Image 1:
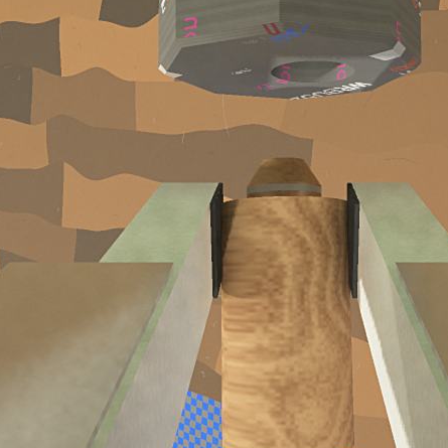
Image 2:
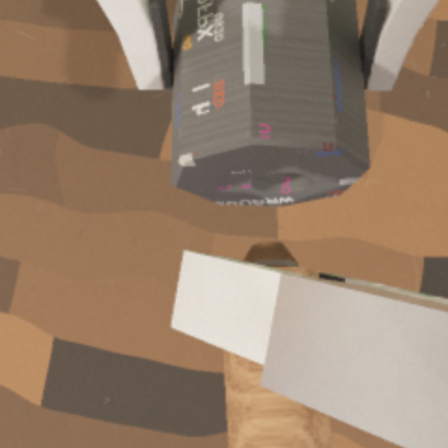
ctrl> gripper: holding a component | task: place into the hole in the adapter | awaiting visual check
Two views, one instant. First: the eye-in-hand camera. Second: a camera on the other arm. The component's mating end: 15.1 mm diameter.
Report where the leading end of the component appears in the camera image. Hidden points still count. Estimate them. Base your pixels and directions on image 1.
(283, 161)
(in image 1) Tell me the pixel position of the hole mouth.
(312, 72)
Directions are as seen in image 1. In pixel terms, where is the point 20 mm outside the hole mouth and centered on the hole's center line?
(313, 169)
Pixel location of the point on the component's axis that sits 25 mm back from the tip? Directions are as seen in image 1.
(285, 285)
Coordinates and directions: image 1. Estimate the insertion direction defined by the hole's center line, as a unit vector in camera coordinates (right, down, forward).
[0.00, -1.00, 0.07]
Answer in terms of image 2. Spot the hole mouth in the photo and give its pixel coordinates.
(282, 183)
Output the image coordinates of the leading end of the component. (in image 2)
(267, 245)
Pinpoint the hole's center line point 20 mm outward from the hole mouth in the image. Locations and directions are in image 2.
(285, 255)
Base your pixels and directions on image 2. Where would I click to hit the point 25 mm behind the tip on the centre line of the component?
(273, 342)
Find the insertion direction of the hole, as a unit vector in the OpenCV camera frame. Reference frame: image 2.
[-0.02, -0.98, 0.19]
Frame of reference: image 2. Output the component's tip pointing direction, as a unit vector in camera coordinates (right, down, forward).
[-0.06, -0.97, 0.22]
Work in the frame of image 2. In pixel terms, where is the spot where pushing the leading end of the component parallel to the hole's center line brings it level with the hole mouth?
(265, 178)
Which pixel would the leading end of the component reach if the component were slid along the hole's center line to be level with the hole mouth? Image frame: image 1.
(283, 72)
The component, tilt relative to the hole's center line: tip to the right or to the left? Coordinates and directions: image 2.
Left
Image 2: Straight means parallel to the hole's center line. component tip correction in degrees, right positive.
2
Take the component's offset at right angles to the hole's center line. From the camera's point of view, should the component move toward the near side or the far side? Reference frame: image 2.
Toward the far side.
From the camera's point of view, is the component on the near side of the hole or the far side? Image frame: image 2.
The near side.
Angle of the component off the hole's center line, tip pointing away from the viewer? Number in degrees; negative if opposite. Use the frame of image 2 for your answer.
+1
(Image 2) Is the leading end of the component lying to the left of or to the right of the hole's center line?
Left
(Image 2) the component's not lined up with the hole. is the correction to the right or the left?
to the right
